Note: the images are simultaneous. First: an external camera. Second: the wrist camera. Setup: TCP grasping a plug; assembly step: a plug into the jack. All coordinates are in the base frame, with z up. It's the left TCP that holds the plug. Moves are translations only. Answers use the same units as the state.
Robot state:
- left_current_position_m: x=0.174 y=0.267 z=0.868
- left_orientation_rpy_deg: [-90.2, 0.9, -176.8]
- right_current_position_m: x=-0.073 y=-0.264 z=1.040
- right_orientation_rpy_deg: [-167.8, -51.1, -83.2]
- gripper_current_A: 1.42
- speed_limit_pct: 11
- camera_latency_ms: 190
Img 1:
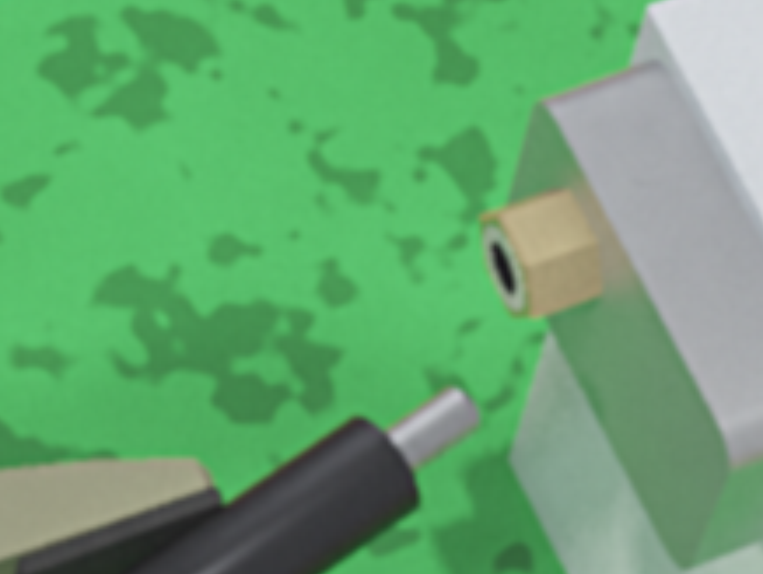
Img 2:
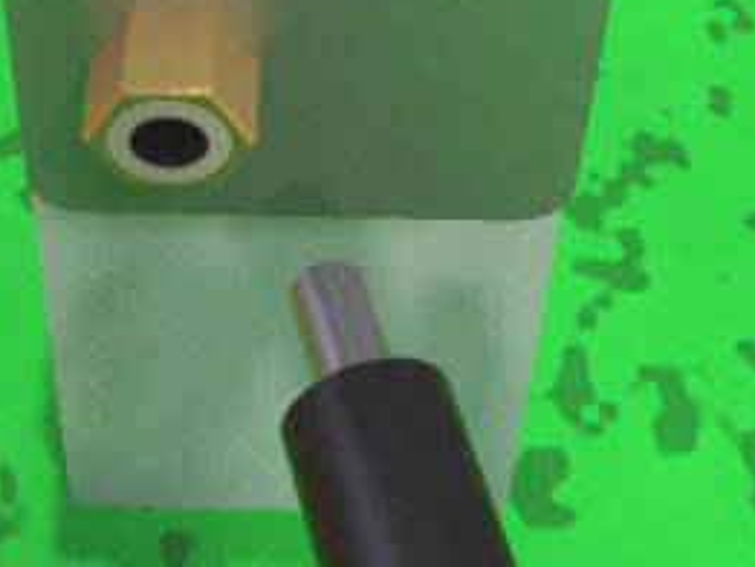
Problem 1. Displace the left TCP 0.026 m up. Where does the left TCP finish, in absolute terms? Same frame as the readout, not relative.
x=0.174 y=0.267 z=0.894
